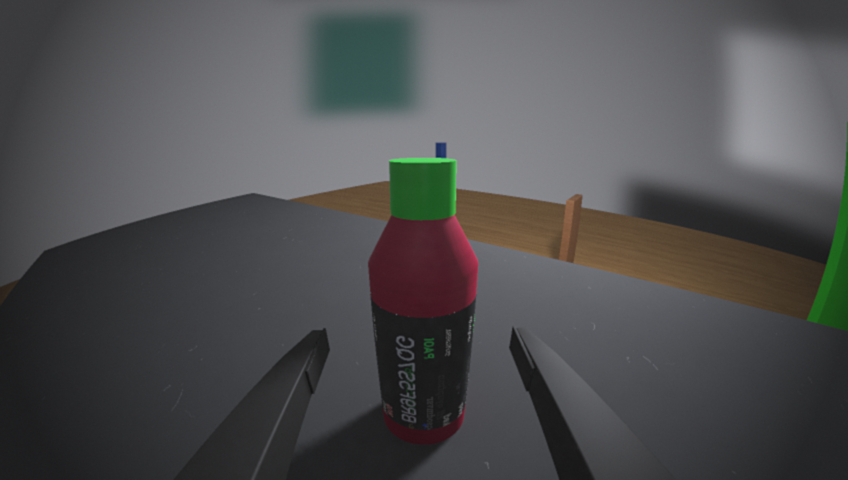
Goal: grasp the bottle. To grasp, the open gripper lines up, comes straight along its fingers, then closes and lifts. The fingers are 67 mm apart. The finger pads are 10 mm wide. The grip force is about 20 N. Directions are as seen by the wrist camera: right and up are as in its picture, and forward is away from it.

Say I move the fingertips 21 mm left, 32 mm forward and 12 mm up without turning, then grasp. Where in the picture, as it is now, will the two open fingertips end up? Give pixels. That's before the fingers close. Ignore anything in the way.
[304, 292] and [447, 292]

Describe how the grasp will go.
A finger hits the bottle on the way in.
